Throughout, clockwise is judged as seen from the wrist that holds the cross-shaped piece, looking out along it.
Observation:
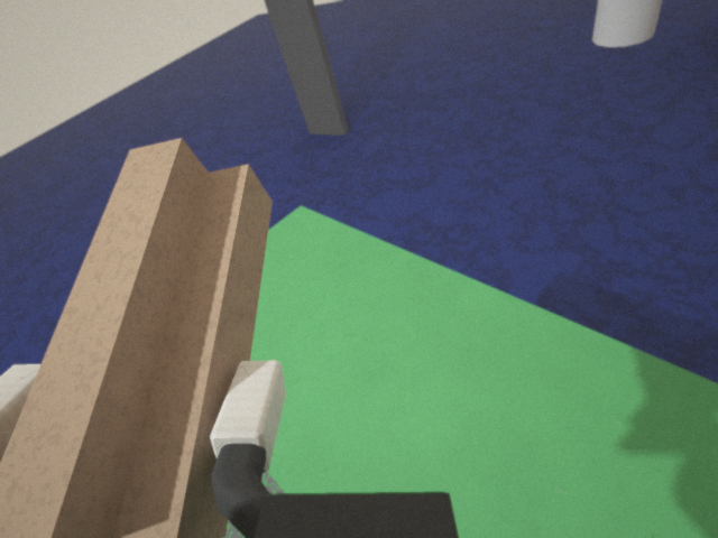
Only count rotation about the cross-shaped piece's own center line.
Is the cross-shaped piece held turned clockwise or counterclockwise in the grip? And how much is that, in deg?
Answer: 13° counterclockwise
